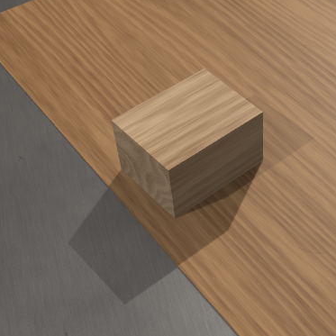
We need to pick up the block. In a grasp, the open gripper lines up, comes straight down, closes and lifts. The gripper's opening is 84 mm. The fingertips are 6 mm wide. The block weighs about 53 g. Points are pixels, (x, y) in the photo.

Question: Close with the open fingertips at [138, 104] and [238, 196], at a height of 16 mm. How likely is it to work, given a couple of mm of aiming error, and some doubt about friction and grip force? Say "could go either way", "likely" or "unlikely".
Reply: likely
